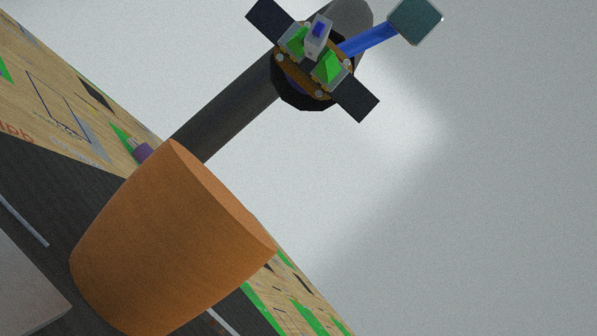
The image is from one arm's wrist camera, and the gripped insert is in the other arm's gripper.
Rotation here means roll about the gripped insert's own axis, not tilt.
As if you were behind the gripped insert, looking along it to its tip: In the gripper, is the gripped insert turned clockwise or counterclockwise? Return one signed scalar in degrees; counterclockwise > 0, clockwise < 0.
-13.8
